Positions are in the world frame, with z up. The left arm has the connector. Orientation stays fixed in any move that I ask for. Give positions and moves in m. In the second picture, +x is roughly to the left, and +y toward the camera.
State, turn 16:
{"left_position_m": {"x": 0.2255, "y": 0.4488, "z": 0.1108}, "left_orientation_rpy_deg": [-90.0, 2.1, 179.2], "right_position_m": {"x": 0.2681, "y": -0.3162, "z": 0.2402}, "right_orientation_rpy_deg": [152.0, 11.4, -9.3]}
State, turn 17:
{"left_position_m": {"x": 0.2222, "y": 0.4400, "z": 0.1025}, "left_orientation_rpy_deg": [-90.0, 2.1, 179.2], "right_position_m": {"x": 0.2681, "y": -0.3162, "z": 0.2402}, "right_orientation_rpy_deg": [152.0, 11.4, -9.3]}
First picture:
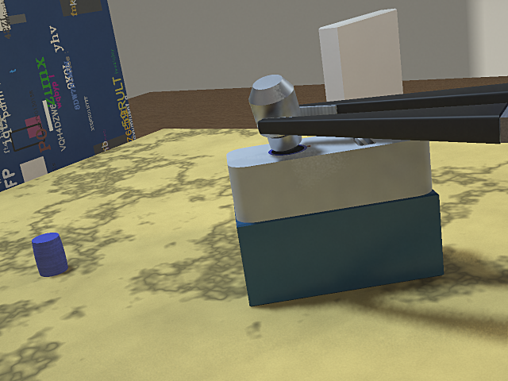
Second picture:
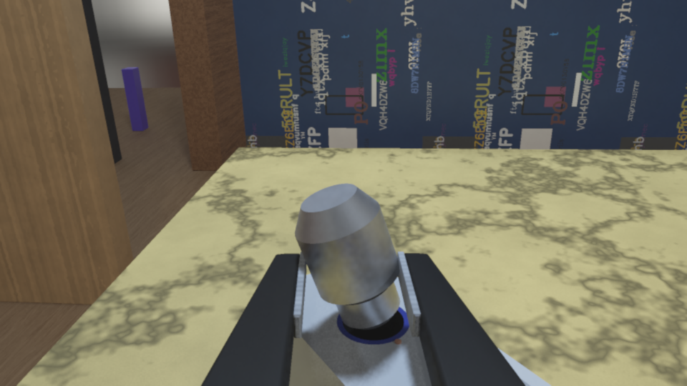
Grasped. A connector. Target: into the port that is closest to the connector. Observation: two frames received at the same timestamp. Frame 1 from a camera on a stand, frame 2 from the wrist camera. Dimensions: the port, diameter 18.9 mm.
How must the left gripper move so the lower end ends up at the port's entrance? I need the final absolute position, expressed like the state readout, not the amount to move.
{"x": 0.2223, "y": 0.4400, "z": 0.1004}
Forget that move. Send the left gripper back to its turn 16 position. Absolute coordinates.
{"x": 0.2255, "y": 0.4488, "z": 0.1108}
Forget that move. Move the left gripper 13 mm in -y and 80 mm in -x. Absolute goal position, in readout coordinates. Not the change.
{"x": 0.1422, "y": 0.4270, "z": 0.1025}
